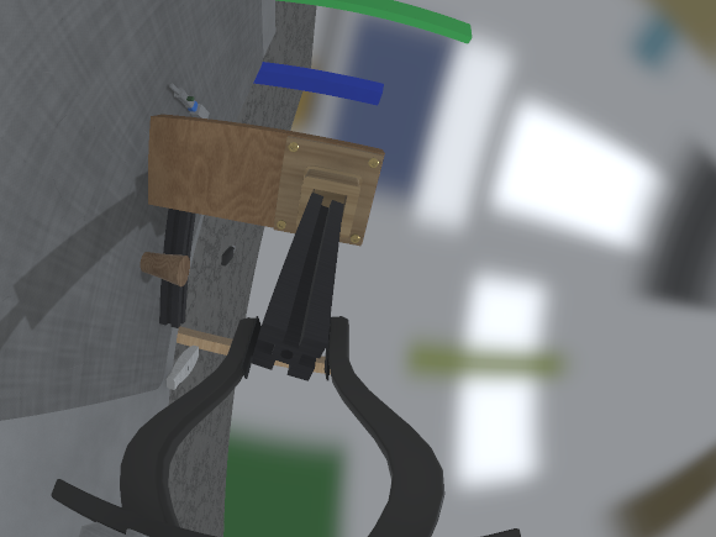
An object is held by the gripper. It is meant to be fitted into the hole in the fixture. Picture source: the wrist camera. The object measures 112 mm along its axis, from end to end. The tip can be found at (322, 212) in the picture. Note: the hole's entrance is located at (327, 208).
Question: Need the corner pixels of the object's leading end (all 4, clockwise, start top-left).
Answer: (312, 191), (343, 204), (331, 232), (301, 220)
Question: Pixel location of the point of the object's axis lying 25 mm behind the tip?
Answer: (317, 230)
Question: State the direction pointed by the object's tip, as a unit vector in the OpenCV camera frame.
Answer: [-0.01, -0.47, 0.88]
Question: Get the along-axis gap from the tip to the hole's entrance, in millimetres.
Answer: 1
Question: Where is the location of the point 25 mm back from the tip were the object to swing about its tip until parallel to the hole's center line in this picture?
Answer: (318, 229)
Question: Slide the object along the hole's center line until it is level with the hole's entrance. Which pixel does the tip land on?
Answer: (322, 211)
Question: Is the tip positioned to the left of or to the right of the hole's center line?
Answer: Left
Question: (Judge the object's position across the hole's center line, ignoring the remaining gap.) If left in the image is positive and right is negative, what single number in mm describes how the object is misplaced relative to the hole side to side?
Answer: +2 mm
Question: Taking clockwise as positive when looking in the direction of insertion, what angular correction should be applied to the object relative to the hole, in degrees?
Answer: -10.0°
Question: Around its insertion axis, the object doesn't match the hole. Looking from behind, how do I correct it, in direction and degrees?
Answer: Counter-clockwise by 10.0°
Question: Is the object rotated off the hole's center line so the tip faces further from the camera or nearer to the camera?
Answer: Nearer
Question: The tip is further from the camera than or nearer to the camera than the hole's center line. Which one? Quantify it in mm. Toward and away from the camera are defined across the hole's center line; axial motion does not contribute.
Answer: 3 mm further
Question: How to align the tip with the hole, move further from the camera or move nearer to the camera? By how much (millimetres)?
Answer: 3 mm nearer
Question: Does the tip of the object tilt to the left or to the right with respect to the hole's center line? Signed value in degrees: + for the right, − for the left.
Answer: 1.4
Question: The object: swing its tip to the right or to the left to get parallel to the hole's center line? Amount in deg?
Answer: 1.4° left
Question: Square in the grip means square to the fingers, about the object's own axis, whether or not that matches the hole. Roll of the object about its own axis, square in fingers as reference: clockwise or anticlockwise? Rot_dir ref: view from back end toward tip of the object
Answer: Clockwise
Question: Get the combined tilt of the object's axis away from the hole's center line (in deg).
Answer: 3.0
